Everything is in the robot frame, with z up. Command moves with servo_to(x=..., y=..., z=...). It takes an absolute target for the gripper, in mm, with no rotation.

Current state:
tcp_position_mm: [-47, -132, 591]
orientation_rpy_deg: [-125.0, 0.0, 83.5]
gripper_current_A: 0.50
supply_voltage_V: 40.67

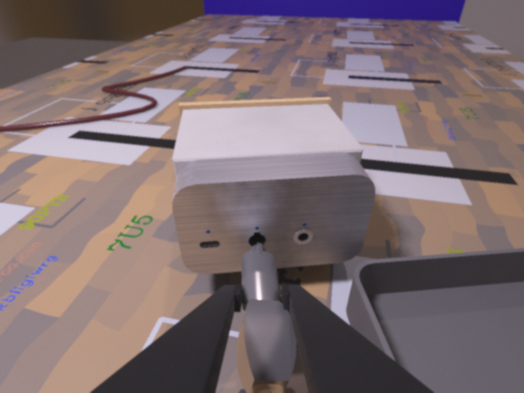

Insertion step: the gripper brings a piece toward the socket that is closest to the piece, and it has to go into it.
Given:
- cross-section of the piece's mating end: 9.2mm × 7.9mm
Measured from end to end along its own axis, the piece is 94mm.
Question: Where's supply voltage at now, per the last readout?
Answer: 40.67 V

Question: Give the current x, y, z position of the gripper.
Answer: [-47, -132, 591]
